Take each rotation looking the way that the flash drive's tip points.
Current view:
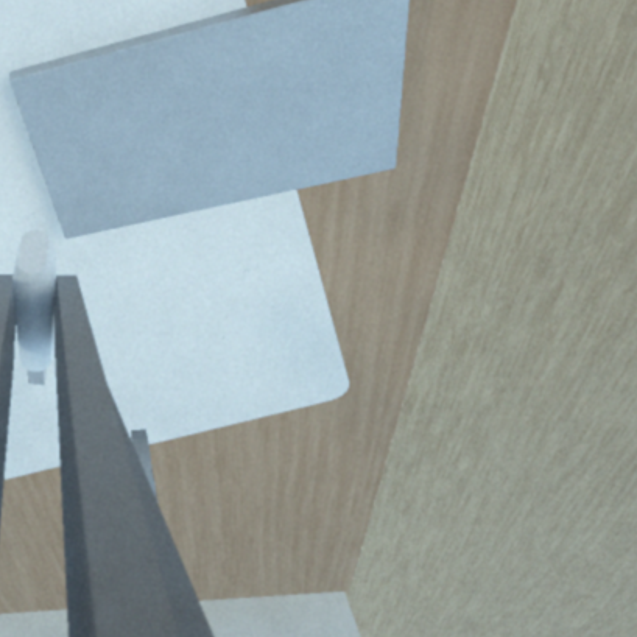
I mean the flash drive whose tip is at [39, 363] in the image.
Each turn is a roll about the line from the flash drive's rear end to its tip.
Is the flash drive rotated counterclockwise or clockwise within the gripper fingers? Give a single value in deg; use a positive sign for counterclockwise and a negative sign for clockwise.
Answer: -6
